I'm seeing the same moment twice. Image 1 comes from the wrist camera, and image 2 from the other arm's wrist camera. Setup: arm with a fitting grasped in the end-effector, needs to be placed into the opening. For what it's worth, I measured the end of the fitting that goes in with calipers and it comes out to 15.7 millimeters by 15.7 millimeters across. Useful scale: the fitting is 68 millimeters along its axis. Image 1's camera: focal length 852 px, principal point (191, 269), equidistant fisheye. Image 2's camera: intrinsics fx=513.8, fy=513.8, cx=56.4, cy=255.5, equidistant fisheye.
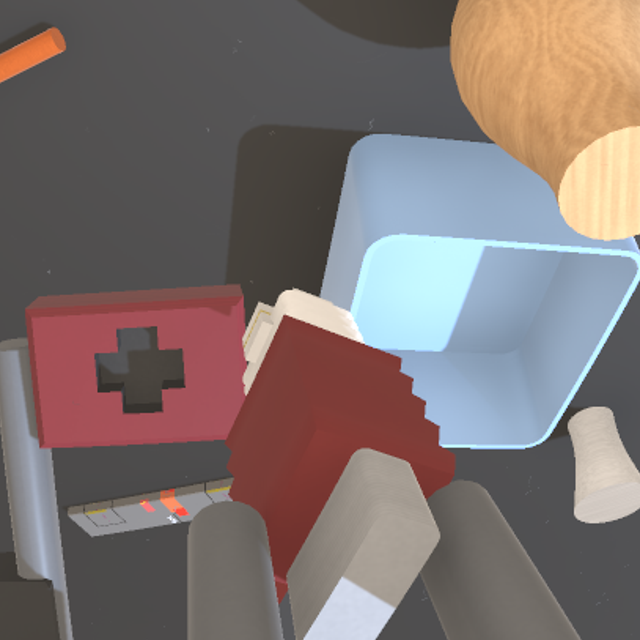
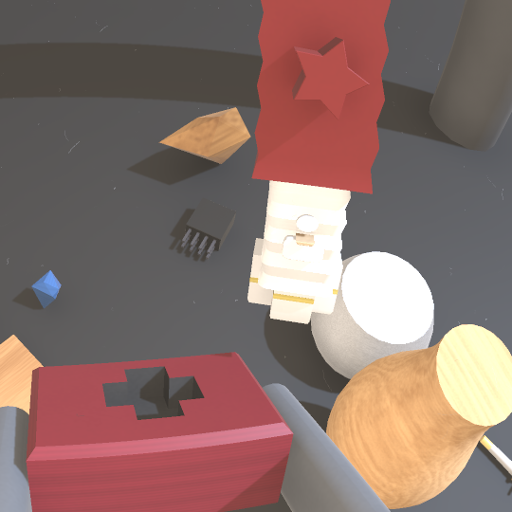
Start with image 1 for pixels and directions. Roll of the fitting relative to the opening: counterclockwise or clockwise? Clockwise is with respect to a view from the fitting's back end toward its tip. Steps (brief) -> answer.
Across its tip, its midline runs from (252, 319) to (333, 349)
Matched to the opening, that would run from (248, 337) to (337, 331)
So it's rolled about 25° clockwise
=> Clockwise

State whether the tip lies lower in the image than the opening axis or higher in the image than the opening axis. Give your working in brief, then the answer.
Tip at (293, 334), opening at (139, 370)
Gap along the axis ≈ 11.5 mm
Pushed straight in, it lands at (286, 321)
Its miss has a component of 49.2 px up in the image
Scale that way ≈ 5.4 px/mm
Offset = 49.2 / 5.4 = 9.1 mm
=> Higher

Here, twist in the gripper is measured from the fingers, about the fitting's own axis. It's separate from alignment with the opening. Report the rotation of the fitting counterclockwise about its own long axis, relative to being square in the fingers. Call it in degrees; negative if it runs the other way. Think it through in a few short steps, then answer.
Across its tip, its midline runs from (252, 319) to (333, 349)
Square in the fingers, that would run from (248, 337) to (337, 331)
So it's rolled about 25° clockwise
=> -25

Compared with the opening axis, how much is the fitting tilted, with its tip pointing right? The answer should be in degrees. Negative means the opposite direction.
0

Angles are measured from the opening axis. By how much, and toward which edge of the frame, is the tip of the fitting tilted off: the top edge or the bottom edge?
10° toward the top edge
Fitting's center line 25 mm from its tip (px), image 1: (312, 401)
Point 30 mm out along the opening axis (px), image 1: (126, 420)
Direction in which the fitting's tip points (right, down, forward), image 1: [0.00, -0.30, 0.95]
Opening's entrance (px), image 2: (152, 390)
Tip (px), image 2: (290, 298)
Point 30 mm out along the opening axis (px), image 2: (153, 213)
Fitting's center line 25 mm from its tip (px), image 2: (309, 165)
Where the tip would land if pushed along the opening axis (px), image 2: (283, 355)
